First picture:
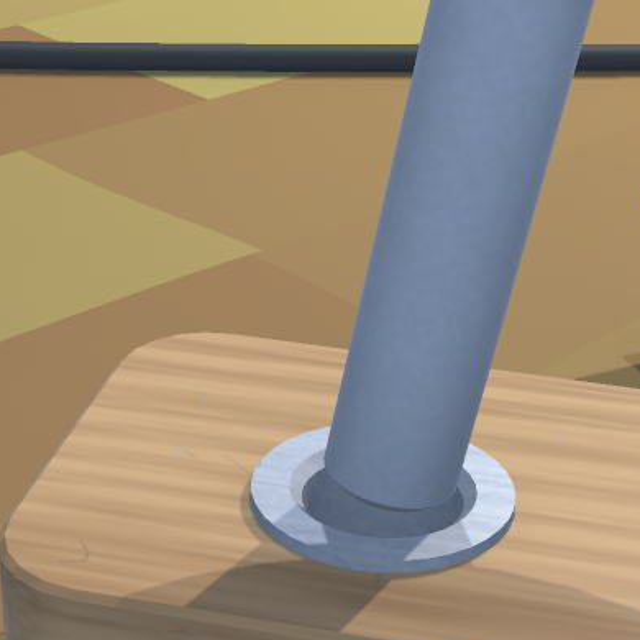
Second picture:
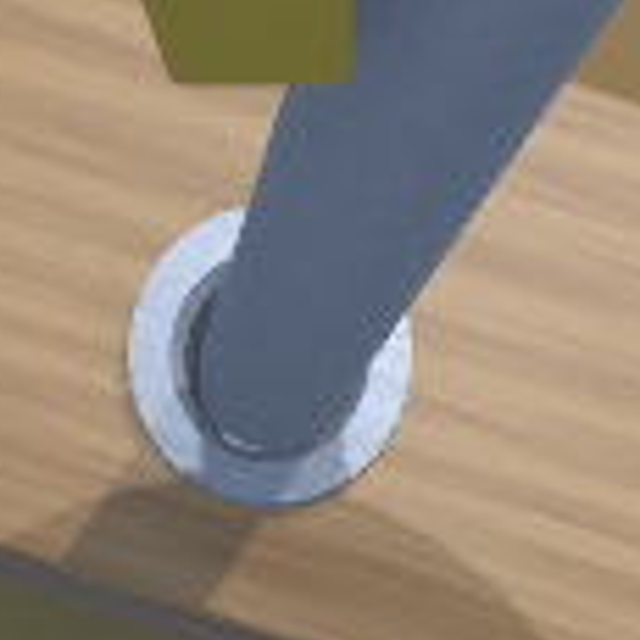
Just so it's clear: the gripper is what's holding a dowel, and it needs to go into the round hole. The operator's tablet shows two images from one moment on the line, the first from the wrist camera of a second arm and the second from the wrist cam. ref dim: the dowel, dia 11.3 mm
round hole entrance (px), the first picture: [383, 487]
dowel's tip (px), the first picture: [387, 482]
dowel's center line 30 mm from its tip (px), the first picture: [475, 140]
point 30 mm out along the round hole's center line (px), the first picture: [404, 147]
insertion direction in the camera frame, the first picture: [-0.03, 0.82, 0.57]
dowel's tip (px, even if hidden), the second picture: [269, 379]
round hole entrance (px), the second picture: [269, 356]
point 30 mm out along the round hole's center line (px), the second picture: [262, 190]
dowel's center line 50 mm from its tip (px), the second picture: [439, 35]
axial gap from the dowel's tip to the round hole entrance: 1.8 mm
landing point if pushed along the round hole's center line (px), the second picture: [269, 386]
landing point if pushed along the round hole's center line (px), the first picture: [386, 501]
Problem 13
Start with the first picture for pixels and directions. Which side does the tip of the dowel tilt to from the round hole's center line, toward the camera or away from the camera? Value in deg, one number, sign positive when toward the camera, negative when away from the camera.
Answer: 1
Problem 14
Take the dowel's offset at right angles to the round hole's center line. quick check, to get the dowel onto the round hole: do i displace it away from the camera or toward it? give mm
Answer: away from the camera, 2.2 mm
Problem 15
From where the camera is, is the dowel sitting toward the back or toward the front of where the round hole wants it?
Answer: front
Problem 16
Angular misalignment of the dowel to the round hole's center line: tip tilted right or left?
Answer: left
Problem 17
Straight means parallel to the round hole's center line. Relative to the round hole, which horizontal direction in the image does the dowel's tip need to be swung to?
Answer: Right
